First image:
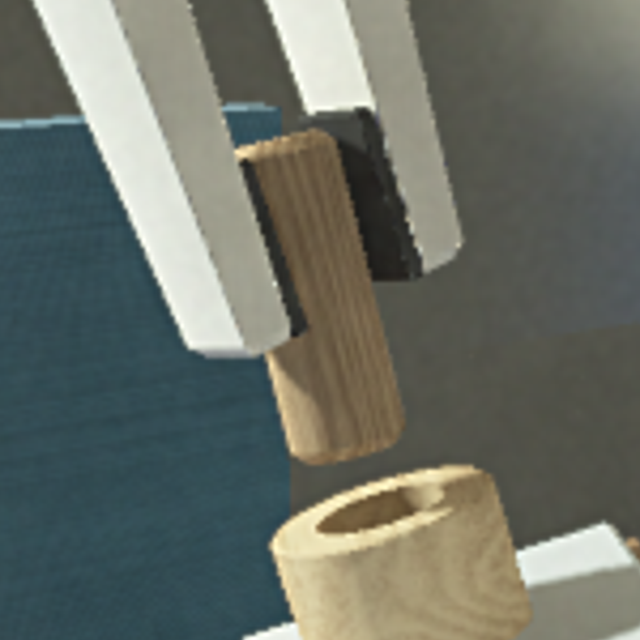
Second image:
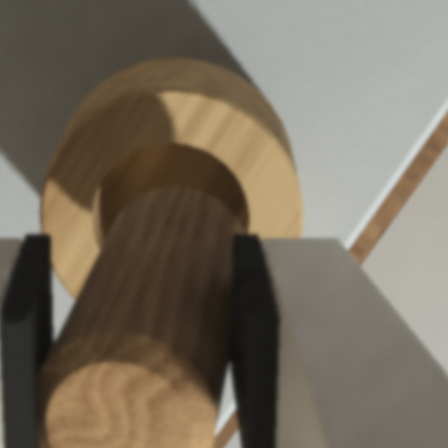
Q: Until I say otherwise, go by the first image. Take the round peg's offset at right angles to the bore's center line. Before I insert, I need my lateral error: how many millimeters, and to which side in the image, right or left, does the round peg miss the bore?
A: 1.3 mm, left

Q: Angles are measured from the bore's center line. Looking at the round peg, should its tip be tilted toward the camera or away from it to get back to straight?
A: away

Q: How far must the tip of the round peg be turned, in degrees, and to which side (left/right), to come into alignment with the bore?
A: 3.2 degrees, right

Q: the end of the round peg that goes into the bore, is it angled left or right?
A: left

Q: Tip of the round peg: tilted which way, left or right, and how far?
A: 3.2° to the left
